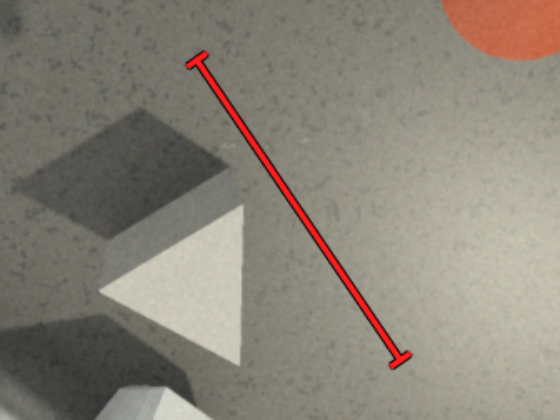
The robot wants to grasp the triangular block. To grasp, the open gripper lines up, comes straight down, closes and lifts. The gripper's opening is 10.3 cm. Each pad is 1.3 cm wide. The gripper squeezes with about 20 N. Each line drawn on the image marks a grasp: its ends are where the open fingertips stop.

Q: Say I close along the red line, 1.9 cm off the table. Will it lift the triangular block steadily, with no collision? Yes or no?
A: No
